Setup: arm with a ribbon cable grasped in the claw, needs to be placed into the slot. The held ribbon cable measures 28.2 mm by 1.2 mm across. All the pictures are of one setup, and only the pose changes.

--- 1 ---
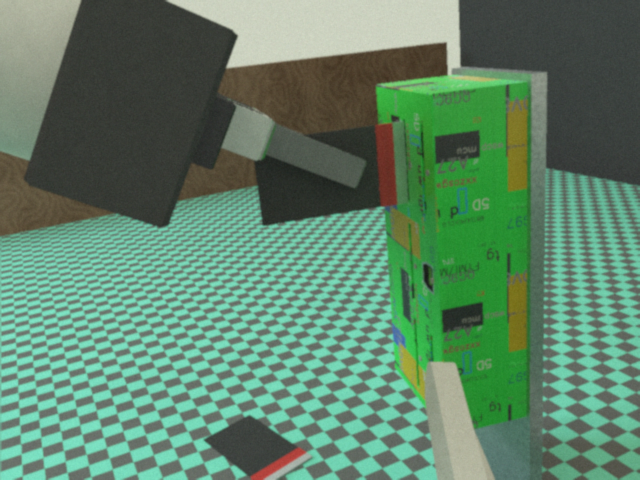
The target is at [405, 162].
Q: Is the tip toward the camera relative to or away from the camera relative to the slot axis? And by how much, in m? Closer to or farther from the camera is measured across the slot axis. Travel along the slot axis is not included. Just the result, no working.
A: 0.0000 m

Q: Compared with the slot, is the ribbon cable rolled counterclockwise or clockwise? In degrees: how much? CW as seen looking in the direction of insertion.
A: 0°

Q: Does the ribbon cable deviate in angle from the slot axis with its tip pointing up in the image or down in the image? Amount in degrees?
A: 0°

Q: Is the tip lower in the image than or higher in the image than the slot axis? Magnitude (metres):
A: 0.0000 m

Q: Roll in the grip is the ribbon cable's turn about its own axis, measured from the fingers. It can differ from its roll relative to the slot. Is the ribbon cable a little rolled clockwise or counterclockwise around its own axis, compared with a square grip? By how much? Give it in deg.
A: 0°

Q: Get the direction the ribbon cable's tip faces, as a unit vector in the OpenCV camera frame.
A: [0.97, -0.16, 0.20]

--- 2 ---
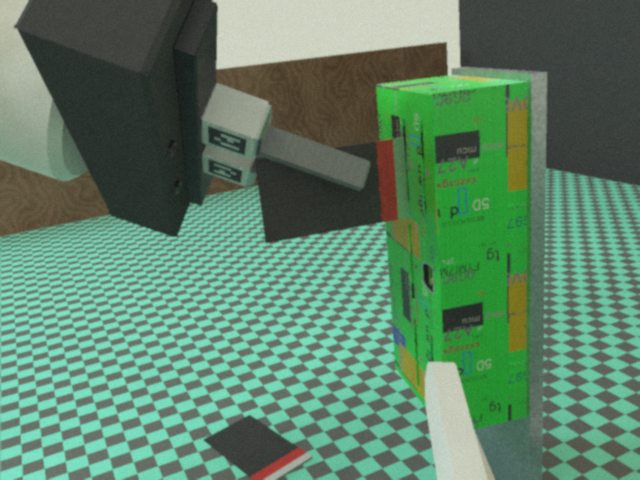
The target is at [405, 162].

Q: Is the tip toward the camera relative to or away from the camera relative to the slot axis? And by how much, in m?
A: Away, 0.0017 m

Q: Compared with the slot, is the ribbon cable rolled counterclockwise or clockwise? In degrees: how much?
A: Counterclockwise, 2°

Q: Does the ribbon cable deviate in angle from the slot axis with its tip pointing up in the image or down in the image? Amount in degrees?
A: 0°

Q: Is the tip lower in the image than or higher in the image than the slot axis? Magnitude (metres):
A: Lower, 0.0053 m

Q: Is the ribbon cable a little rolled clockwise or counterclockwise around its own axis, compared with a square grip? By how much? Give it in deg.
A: Clockwise, 30°

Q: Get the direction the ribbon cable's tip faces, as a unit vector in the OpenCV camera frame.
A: [0.95, -0.17, 0.25]

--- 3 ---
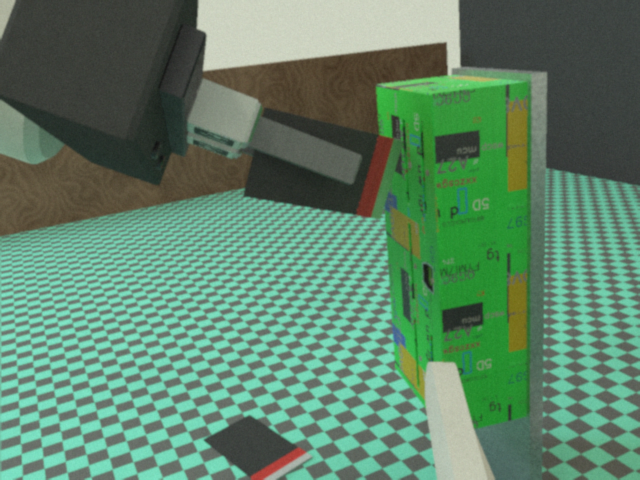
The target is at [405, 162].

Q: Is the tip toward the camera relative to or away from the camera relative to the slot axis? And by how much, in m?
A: Away, 0.0027 m

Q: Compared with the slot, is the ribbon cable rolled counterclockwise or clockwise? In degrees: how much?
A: Clockwise, 3°

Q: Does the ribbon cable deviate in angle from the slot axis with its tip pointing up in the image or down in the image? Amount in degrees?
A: Down, 17°

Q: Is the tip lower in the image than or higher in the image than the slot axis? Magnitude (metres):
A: Lower, 0.0052 m

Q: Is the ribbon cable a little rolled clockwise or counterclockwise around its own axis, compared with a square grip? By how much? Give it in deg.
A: Clockwise, 16°

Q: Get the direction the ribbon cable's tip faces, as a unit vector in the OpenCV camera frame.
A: [0.87, 0.13, 0.48]

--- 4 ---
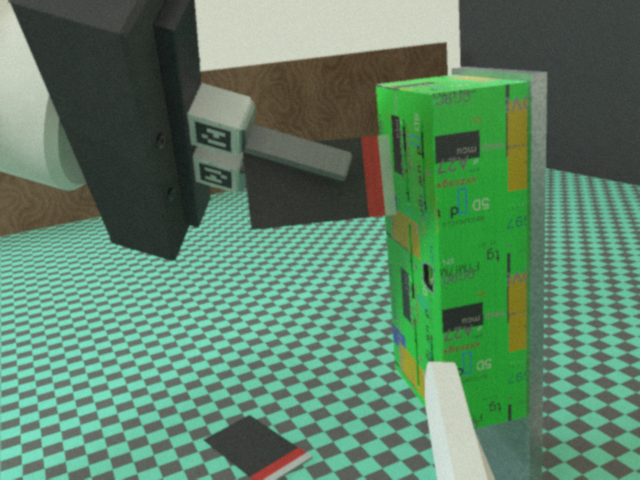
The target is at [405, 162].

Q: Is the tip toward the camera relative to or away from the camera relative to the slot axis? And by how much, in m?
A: Away, 0.0076 m

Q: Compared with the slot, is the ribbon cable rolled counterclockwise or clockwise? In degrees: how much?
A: Counterclockwise, 15°

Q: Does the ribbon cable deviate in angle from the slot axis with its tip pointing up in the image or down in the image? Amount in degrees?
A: Down, 3°

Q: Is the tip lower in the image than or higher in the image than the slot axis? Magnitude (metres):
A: Lower, 0.0035 m

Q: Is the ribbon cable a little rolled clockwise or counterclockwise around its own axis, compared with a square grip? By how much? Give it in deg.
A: Clockwise, 27°

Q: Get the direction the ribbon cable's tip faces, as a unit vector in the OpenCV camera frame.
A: [0.98, -0.11, 0.17]

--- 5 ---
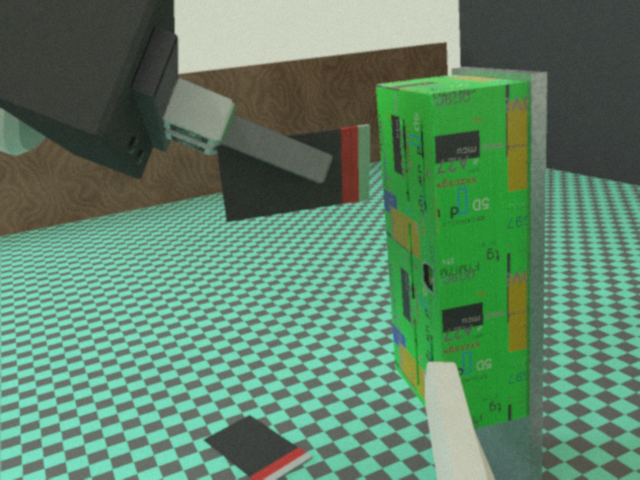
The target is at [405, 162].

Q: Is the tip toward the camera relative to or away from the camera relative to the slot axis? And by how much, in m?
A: Away, 0.0058 m

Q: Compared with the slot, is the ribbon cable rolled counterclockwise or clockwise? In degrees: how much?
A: Clockwise, 13°

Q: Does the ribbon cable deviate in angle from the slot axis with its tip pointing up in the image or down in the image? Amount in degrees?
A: 0°

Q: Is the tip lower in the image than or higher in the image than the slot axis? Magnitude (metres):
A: Higher, 0.0016 m

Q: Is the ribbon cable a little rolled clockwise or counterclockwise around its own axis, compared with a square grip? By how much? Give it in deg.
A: Clockwise, 28°

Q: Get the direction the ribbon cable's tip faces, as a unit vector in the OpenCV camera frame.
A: [0.97, -0.16, 0.20]

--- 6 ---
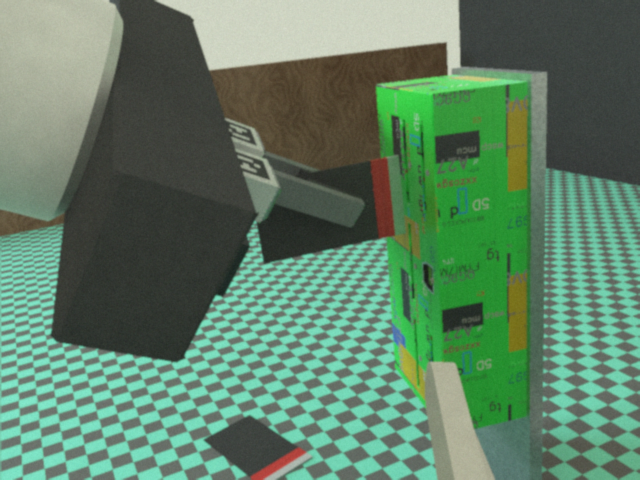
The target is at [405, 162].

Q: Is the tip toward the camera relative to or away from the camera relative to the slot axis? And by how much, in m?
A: Away, 0.0033 m

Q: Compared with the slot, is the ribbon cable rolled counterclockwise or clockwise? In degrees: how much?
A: Clockwise, 1°

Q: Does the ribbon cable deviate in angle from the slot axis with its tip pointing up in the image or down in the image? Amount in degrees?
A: Up, 3°

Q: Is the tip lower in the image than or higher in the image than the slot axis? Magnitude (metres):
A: Lower, 0.0108 m

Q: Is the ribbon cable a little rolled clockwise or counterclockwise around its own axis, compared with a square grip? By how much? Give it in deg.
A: Counterclockwise, 17°

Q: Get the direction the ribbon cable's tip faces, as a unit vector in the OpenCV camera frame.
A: [0.96, -0.21, 0.18]

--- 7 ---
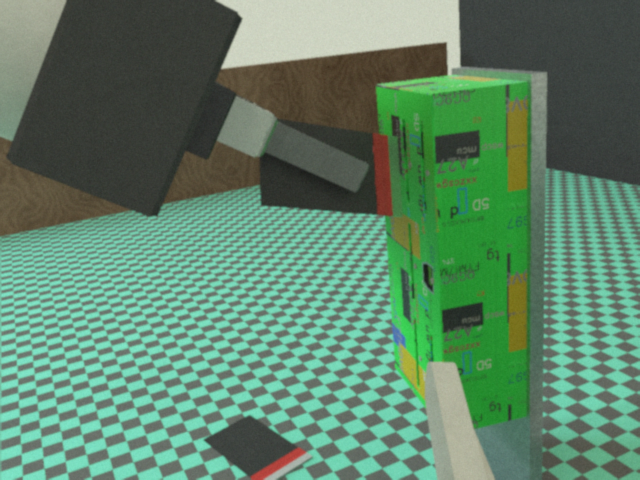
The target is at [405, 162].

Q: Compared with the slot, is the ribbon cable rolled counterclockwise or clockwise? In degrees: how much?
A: Counterclockwise, 26°

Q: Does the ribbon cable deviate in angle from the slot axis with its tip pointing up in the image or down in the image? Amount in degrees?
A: Down, 13°

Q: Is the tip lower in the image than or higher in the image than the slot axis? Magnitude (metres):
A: Lower, 0.0043 m

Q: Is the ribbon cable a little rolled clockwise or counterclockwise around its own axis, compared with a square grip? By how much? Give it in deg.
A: Counterclockwise, 28°

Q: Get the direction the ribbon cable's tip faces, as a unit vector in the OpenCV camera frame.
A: [0.88, 0.05, 0.47]

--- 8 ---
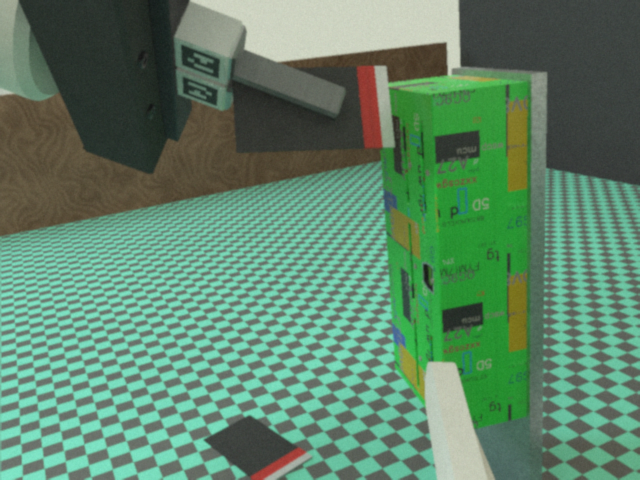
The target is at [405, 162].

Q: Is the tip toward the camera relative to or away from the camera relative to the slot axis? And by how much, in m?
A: Toward, 0.0033 m

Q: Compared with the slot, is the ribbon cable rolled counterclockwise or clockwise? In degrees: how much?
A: Counterclockwise, 27°

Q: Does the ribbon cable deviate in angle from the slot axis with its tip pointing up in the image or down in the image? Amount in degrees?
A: Down, 6°

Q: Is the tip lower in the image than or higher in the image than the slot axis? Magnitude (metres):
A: Higher, 0.0192 m

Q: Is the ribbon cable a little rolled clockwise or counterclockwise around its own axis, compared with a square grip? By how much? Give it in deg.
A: Clockwise, 4°

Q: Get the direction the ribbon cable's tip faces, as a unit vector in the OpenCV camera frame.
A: [0.99, -0.06, 0.16]
